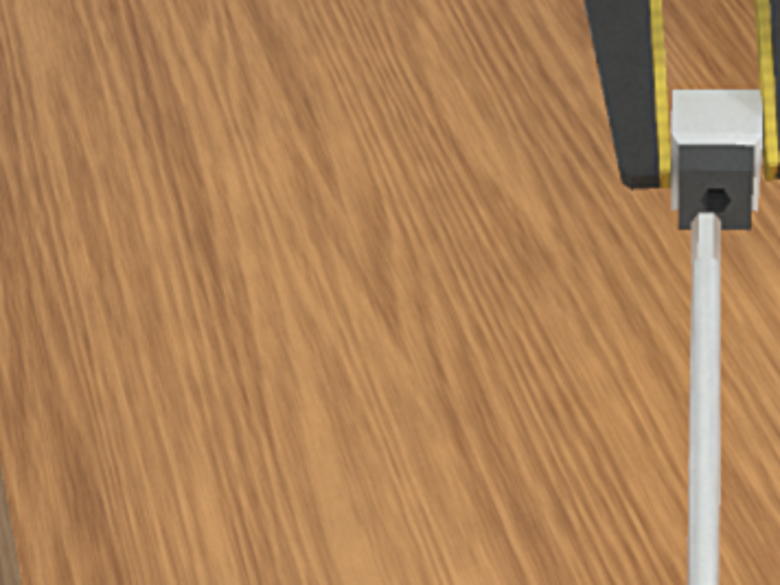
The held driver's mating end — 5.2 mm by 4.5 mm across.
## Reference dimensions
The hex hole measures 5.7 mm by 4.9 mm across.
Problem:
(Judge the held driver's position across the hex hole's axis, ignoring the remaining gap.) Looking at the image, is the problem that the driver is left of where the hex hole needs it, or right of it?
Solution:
It's left of it.
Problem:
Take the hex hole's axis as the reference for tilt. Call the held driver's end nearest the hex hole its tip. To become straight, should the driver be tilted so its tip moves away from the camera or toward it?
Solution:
It should be tilted so its tip moves away from the camera.
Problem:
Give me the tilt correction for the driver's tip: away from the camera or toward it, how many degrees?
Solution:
Away from the camera, 14°
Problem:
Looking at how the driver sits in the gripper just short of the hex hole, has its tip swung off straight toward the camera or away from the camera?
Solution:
Its tip has swung 14° toward the camera.
